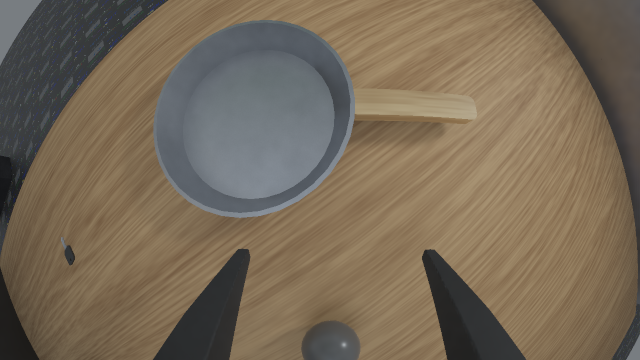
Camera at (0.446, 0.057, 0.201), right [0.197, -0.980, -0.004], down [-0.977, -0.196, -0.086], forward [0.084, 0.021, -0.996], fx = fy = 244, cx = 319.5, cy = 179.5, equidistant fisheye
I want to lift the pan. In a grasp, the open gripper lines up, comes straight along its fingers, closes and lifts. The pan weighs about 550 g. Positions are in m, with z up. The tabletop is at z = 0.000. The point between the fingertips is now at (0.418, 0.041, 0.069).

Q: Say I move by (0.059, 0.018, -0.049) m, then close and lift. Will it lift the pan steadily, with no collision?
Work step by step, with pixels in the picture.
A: Open fingertips: (261, 159) and (390, 161)
Their height above the table: 0.020 m
Way in: clear.
The fingers overlap it by 0.019 m from their tips.
Width at the pads: 0.015 m
Once gripped, the pads press on it about 15° from head-on.
Weight: about 550 g
Center of mass: (259, 113)
That's more twist than the pads can resist.
Answer: No

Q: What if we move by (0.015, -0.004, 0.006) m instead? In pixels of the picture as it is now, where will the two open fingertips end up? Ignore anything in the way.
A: (257, 230) and (437, 230)

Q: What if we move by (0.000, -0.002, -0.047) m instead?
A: (270, 240) and (401, 241)
